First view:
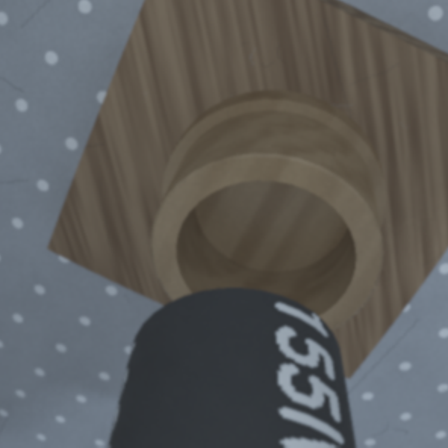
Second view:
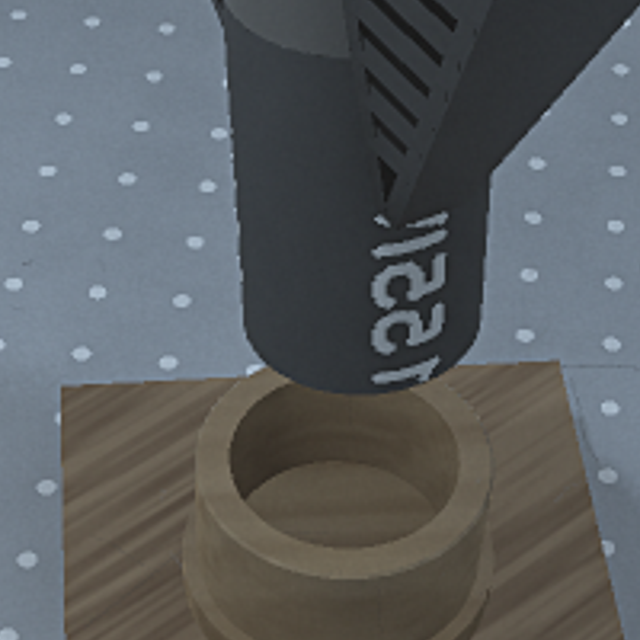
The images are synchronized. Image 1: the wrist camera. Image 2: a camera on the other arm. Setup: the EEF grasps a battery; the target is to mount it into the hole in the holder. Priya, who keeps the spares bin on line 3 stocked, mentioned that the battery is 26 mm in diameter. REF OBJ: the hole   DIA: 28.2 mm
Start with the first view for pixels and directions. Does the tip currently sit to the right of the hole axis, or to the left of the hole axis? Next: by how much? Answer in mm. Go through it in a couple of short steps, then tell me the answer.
Tip at (236, 367), hole at (265, 260)
Gap along the axis ≈ 24.9 mm
Pushed straight in, it lands at (255, 258)
Its miss has a component of 10.3 px left
Scale that way ≈ 6.46 px/mm
Offset = 10.3 / 6.46 = 1.6 mm
=> Left, 1.6 mm
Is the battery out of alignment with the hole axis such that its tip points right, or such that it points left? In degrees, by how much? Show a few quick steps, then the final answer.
Tip at (236, 367)
10 mm back along its center line: (233, 426)
If it were straight, that would be at (225, 426)
The difference has a component of 8.2 px right
At about 9.06 px/mm, that's 8.2 / 9.06 = 0.9 mm
Its back end leans asin(0.9 / 10) = 5° that way, so its tip points left
=> Left, 5°
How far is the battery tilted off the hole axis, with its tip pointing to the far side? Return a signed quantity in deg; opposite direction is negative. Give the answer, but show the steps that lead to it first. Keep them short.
If it were straight, the battery would be seen about 44° from end-on
It's seen about 43° from end-on
Its back end leans 44 - 43 = 1° to the near side, so its tip points to the far side
=> 1
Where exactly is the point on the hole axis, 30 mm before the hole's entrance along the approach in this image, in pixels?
(244, 398)
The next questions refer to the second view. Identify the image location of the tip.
(361, 316)
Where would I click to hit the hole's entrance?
(344, 457)
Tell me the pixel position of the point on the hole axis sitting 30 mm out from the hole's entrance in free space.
(357, 272)
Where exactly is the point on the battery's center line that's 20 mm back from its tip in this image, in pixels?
(362, 160)
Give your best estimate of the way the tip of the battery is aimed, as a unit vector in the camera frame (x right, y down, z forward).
[0.04, 0.61, 0.79]
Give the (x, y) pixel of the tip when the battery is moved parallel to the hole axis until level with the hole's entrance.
(350, 466)
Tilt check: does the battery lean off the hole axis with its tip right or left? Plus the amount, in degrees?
Right, 3°
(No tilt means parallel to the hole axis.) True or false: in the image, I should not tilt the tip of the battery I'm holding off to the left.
False
